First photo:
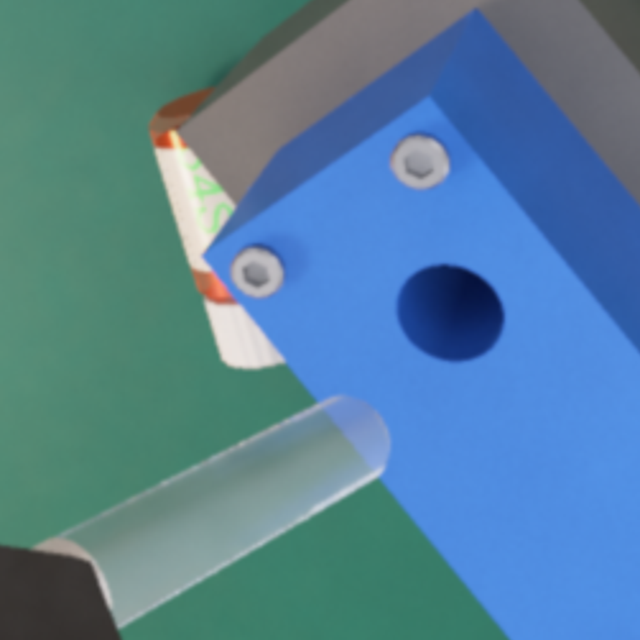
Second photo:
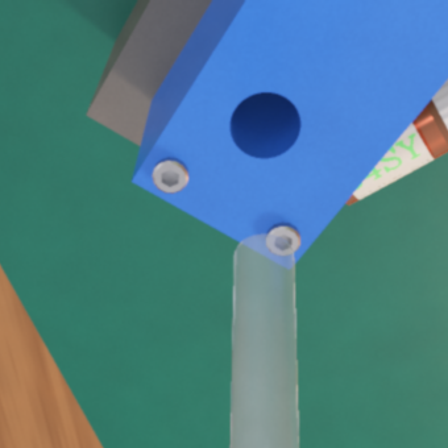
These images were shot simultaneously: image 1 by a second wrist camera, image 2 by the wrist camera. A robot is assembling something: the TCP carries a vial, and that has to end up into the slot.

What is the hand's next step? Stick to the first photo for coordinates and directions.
Tilt the vial's back end 22° right, pivoting on its tip. Move the vial 4.6 mm right. Then slide it straight in.
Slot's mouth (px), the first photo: [449, 313]
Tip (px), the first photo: [355, 435]
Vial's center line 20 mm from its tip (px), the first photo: [239, 499]
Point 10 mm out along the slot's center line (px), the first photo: [436, 350]
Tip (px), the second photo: [264, 250]
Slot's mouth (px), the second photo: [265, 126]
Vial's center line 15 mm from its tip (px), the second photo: [264, 336]
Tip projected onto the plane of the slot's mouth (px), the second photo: [261, 150]
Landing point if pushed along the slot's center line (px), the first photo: [414, 294]
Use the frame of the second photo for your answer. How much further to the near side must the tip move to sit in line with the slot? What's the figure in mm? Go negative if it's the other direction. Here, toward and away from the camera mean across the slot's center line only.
4.6
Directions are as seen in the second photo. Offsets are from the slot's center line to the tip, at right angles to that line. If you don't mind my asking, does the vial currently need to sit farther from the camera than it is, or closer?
closer
